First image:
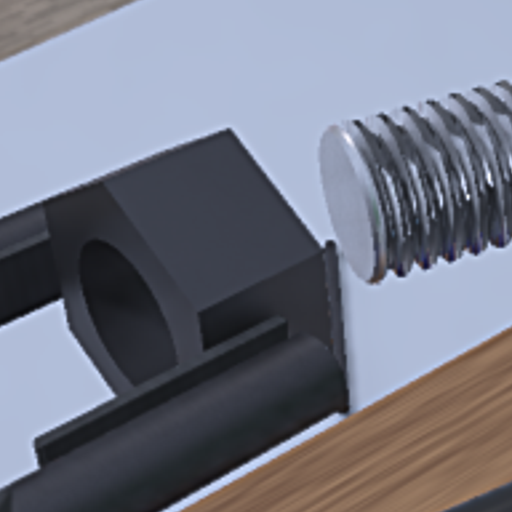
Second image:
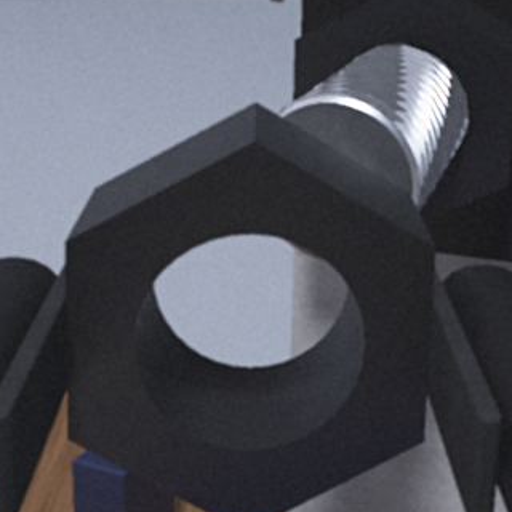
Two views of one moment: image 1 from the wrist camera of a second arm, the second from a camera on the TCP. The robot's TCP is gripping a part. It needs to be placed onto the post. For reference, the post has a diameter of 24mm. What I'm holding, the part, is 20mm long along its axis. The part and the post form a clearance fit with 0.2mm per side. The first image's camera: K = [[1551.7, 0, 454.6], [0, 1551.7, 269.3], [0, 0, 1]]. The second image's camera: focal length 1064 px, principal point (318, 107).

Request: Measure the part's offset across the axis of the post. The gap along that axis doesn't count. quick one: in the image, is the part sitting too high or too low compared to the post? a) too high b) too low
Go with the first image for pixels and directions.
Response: b
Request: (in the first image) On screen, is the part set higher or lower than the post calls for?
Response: lower
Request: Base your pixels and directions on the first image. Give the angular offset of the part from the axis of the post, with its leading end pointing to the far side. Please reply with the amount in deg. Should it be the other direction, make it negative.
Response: +17
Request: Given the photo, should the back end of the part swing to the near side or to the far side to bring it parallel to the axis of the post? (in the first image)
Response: far side
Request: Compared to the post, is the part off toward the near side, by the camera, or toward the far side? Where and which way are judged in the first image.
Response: Toward the far side, 10.3 mm.
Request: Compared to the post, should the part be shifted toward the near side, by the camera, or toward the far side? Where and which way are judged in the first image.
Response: Toward the near side, 10.3 mm.
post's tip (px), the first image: (345, 206)
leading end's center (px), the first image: (248, 263)
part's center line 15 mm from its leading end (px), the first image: (160, 305)
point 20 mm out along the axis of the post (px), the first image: (208, 244)
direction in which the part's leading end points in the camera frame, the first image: [0.74, -0.39, 0.55]
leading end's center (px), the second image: (252, 275)
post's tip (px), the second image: (332, 182)
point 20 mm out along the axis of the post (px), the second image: (286, 229)
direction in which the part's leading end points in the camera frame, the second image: [-0.05, -0.20, 0.98]
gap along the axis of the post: 13.5 mm
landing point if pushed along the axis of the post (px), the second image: (285, 240)
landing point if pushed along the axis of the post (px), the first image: (336, 238)
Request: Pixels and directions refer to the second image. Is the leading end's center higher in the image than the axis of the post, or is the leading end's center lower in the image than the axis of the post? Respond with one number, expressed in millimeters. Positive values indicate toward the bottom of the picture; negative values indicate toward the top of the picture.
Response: +8.8
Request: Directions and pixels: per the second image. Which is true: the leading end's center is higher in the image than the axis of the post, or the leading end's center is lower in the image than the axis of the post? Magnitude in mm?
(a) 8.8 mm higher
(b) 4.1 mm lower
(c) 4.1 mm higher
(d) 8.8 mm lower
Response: d
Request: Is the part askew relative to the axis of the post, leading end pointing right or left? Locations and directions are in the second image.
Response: left
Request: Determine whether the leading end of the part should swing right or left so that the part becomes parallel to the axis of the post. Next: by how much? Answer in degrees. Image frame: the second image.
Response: 19 degrees right
